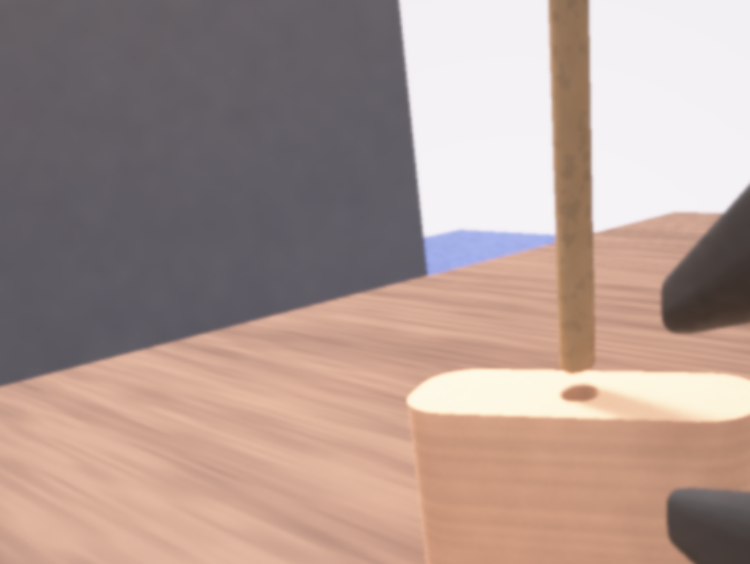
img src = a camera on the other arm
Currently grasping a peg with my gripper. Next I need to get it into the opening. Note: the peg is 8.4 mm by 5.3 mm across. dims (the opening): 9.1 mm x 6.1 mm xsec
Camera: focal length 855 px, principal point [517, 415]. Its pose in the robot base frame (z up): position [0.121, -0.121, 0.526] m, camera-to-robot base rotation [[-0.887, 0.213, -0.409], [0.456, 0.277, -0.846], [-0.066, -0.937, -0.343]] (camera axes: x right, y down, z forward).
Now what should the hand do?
Twist the peg 5° counterclockwise, as seen from its top. Then push it straight in.
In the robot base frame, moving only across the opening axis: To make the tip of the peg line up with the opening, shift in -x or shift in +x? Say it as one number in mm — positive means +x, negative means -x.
-0.3
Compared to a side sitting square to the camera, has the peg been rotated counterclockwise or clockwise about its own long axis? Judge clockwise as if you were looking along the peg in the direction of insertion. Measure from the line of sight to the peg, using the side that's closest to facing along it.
clockwise
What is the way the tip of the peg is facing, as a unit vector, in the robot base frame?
[0.01, -0.01, -1.00]
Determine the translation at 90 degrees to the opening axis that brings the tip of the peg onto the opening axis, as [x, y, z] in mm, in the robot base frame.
[-0.3, 0.1, 0.0]
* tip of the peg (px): [577, 367]
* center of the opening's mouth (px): [580, 392]
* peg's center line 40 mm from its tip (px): [570, 92]
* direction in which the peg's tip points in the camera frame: [0.05, 0.94, 0.35]
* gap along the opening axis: 4.1 mm
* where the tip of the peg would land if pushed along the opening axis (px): [578, 392]
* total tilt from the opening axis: 1°
